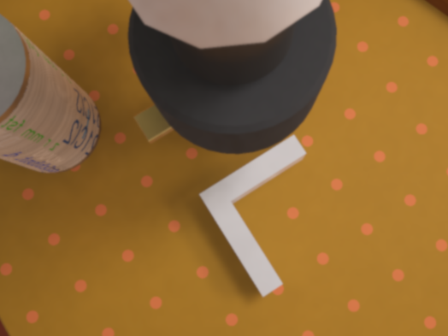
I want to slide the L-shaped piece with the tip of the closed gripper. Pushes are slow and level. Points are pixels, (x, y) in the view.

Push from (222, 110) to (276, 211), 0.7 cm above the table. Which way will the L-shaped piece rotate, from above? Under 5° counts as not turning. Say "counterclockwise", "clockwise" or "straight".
clockwise
